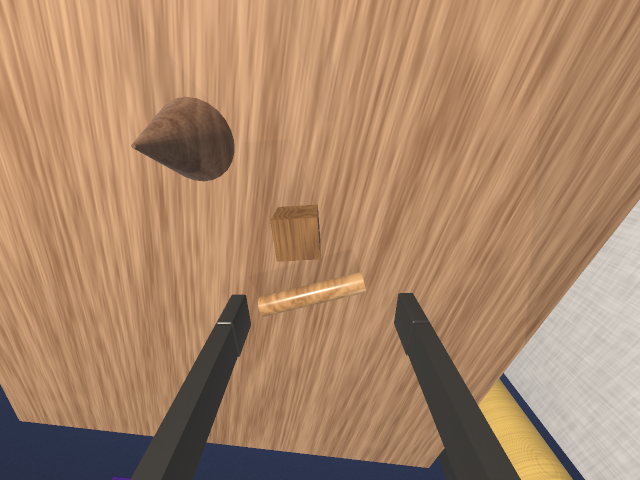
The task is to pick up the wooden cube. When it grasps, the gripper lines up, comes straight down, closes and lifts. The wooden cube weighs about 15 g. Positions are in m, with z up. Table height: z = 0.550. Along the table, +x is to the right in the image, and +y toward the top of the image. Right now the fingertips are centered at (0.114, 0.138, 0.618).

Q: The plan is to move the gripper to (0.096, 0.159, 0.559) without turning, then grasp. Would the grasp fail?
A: No

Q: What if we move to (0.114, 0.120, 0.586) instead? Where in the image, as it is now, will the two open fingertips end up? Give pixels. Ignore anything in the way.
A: (264, 298) and (378, 297)

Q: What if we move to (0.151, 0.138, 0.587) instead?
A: (317, 277) and (437, 276)

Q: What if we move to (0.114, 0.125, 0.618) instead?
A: (251, 328) and (392, 327)

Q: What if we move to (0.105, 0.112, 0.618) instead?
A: (237, 345) and (373, 344)

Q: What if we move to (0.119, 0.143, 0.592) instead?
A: (267, 275) and (392, 274)

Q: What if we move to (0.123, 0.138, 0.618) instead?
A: (265, 310) and (411, 308)

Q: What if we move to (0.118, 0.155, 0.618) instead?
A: (251, 284) and (406, 283)

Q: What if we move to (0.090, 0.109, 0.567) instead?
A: (240, 295) and (340, 294)
